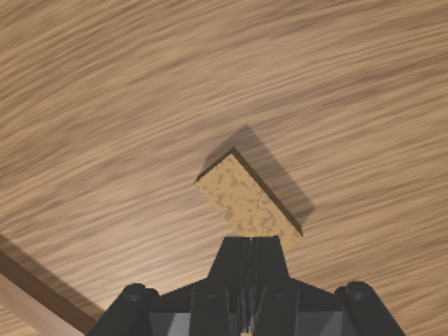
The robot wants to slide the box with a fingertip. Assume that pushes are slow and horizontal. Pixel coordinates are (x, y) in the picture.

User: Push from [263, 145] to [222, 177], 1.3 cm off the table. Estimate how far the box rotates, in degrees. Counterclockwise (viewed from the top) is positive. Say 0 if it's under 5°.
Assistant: 30
